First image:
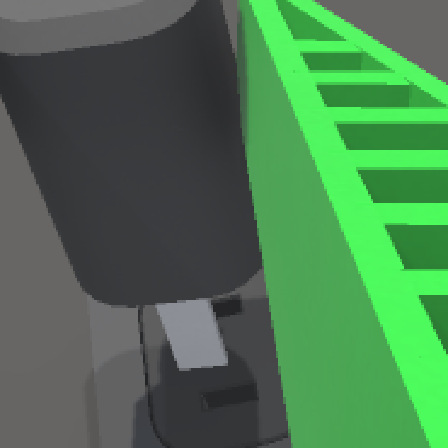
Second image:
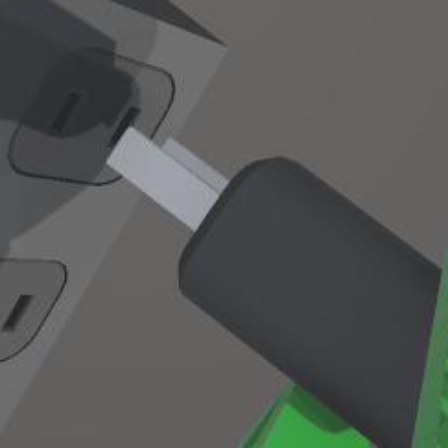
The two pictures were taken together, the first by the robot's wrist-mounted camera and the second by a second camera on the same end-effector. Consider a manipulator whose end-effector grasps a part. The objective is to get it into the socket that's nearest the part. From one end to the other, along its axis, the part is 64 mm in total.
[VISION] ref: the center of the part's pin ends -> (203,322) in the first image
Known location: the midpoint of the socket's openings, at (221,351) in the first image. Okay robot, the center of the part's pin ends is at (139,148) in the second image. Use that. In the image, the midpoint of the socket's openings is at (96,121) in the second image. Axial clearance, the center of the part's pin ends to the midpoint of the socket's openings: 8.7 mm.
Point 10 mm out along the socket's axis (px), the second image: (139,158)
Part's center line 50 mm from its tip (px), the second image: (402,349)
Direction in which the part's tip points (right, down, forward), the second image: [-0.79, -0.60, 0.12]
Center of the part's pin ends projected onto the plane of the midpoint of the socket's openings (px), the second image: (102,116)
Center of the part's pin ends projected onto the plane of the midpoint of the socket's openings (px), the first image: (214,349)
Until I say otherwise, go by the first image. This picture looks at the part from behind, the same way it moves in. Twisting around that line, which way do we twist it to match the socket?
Counterclockwise.
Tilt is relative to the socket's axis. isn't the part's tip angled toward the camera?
yes
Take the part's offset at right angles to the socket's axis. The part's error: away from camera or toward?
Away from the camera.
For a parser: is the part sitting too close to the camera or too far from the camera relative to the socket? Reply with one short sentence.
It is too far from the camera.
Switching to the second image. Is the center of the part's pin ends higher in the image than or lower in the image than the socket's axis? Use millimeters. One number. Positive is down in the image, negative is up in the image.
-1.1
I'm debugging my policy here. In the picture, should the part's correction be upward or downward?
Downward
